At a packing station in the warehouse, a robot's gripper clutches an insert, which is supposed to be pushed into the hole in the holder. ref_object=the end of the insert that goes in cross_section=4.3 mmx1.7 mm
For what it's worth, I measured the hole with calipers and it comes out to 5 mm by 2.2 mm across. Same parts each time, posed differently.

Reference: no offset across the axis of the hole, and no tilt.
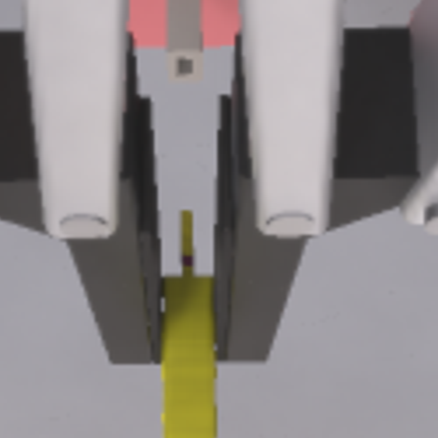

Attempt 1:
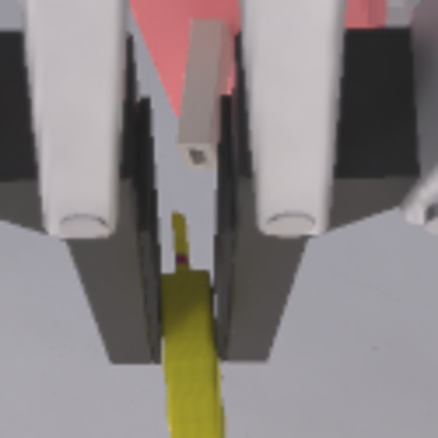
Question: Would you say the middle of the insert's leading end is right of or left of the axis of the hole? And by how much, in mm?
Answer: 2 mm left
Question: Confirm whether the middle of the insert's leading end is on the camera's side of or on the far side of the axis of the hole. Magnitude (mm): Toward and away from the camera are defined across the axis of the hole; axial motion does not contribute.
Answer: 3 mm to the camera's side
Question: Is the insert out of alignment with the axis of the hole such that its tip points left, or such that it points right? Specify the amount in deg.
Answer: 10° left
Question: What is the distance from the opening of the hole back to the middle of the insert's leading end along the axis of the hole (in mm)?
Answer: 11

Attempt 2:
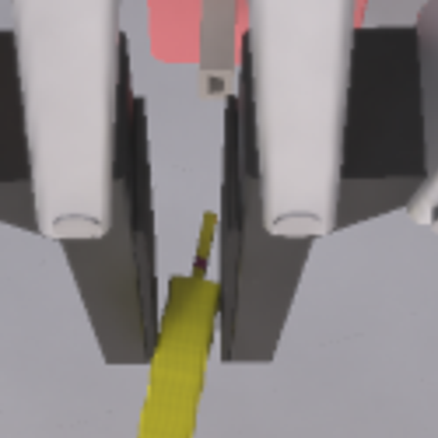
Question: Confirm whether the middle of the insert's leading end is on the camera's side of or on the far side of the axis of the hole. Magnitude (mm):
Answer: 3 mm to the camera's side
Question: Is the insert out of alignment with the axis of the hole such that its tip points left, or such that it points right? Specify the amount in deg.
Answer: 9° right
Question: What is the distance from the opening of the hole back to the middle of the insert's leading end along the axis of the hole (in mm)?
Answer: 22

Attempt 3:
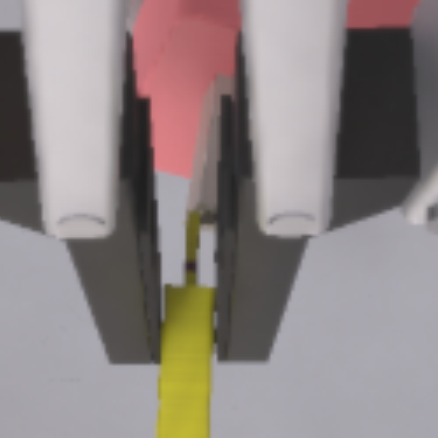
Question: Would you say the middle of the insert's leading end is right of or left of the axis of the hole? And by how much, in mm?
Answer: 2 mm left
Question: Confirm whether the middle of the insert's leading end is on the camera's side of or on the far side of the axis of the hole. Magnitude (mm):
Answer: 2 mm to the camera's side
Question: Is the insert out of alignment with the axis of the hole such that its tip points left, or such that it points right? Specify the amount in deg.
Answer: 5° left
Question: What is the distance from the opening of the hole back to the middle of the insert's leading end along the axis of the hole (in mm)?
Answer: 1

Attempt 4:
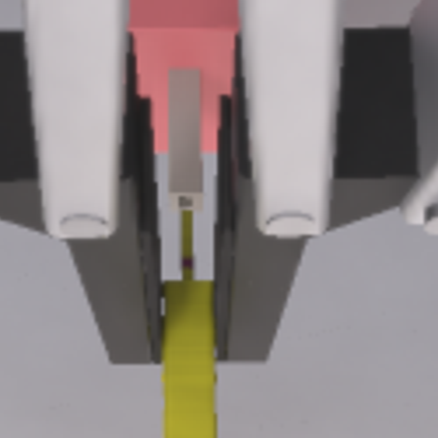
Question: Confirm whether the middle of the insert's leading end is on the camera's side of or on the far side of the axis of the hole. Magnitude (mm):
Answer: 16 mm to the camera's side
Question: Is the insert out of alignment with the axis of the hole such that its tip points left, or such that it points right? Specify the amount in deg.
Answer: 0°
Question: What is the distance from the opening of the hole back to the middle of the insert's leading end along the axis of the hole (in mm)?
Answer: 8

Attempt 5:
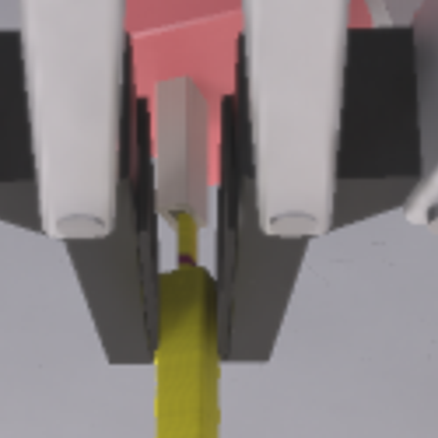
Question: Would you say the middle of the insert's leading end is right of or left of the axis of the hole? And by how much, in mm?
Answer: 1 mm right
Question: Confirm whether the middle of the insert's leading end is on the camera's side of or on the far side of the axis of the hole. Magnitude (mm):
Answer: 0 mm
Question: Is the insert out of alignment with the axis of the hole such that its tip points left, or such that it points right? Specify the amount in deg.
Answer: 0°
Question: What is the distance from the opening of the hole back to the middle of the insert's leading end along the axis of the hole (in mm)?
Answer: 0

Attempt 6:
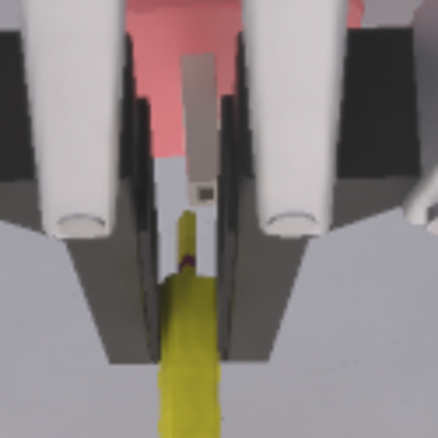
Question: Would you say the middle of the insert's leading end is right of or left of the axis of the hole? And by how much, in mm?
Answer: 3 mm left
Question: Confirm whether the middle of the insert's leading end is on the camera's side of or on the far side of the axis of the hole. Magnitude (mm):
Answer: 3 mm to the camera's side
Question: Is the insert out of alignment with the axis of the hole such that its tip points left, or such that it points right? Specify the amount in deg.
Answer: 3° right
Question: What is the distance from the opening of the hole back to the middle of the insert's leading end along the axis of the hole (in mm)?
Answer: 5

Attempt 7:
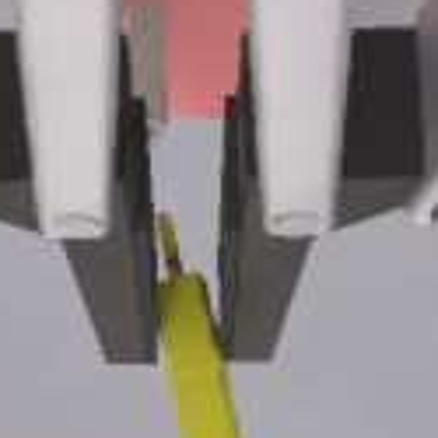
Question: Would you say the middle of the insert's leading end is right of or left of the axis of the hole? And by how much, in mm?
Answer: 3 mm right
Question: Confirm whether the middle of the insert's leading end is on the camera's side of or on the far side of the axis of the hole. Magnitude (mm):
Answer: 1 mm to the camera's side
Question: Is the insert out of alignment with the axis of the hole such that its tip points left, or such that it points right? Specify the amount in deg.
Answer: 11° left
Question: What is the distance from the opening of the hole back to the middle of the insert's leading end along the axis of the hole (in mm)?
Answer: 13
